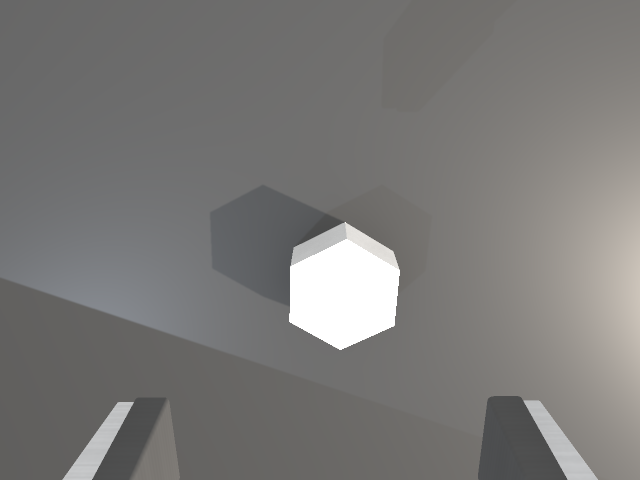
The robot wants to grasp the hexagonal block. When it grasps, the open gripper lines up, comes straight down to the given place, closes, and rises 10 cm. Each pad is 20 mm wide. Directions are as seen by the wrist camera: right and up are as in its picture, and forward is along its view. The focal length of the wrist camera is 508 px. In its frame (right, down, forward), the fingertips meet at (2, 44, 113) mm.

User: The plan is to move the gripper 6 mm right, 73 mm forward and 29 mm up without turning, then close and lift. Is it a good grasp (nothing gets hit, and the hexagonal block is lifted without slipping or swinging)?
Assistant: Yes
